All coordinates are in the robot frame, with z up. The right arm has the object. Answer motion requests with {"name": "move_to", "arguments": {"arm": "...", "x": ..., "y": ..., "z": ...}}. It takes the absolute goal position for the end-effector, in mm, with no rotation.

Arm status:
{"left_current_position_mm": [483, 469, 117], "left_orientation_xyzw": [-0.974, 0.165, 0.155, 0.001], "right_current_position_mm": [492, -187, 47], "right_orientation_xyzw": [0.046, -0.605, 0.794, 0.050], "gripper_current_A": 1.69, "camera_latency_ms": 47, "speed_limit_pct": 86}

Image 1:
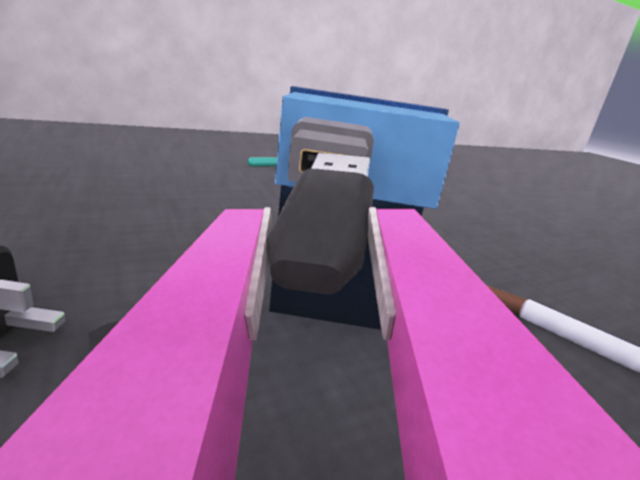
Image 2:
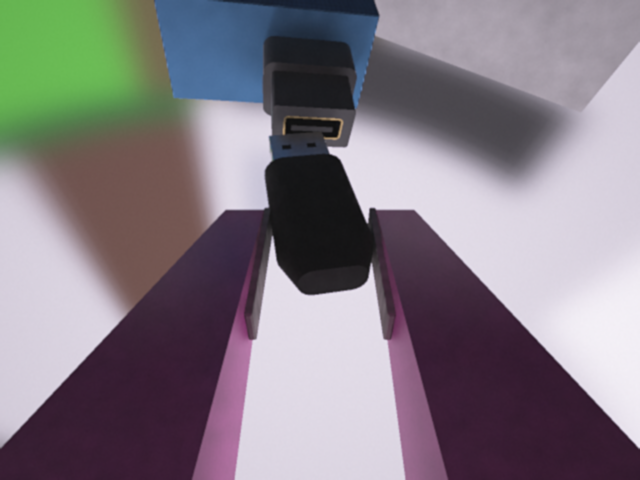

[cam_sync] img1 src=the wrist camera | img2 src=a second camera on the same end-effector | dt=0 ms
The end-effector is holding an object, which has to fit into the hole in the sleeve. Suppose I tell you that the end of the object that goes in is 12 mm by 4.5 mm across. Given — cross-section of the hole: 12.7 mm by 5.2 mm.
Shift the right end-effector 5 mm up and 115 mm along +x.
{"name": "move_to", "arguments": {"arm": "right", "x": 607, "y": -187, "z": 52}}
